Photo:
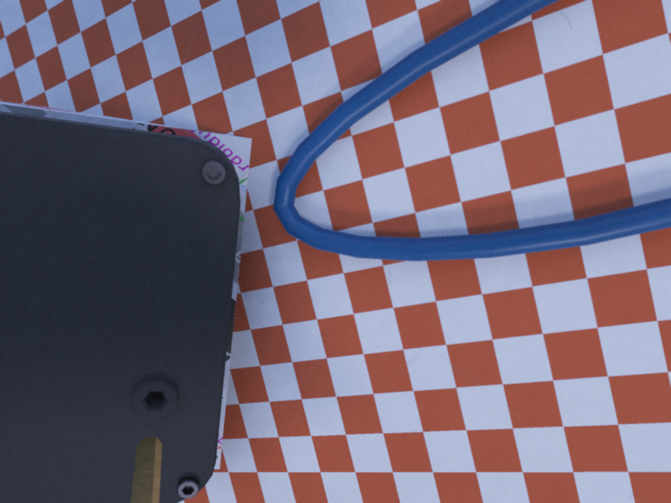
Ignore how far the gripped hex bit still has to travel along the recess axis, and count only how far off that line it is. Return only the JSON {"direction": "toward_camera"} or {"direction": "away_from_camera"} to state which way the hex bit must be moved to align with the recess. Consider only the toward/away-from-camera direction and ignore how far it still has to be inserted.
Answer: {"direction": "away_from_camera"}

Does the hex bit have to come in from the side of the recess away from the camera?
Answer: No

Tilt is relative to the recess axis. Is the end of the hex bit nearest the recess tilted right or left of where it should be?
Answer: left

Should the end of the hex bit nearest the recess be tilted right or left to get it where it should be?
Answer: right

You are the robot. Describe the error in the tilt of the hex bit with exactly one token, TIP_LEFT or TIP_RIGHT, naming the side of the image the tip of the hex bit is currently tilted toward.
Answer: TIP_LEFT

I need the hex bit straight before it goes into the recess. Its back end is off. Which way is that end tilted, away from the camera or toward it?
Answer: Away from the camera.

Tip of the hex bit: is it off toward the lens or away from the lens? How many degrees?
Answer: Toward the lens, 6.8°

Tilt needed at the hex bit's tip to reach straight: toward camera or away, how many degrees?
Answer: Away, 6.8°

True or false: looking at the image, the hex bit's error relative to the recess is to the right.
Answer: True

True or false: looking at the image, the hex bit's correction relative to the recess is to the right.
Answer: False

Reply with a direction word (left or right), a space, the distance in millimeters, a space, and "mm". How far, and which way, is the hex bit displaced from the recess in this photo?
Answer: right 1 mm
